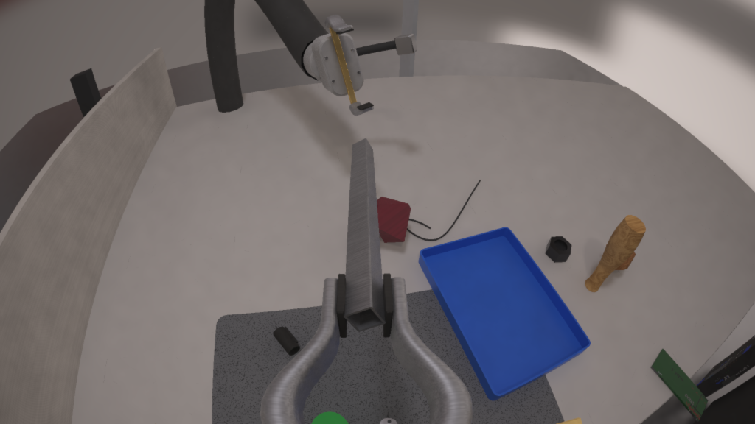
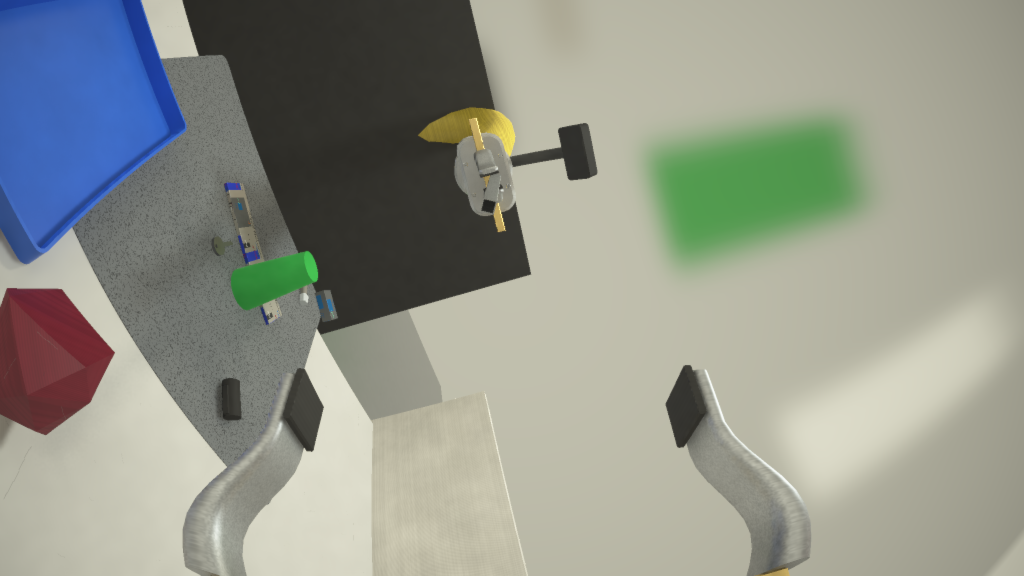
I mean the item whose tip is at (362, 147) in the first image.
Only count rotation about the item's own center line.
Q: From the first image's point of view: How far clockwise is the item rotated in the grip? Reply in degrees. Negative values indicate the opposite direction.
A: -28

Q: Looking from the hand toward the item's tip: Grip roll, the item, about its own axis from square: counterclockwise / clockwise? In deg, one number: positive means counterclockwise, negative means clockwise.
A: 28

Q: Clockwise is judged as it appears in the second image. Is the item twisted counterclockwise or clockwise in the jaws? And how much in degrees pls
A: 28 degrees clockwise

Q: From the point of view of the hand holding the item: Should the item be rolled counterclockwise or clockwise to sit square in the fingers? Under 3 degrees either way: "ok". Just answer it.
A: Clockwise

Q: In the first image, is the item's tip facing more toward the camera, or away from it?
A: Away
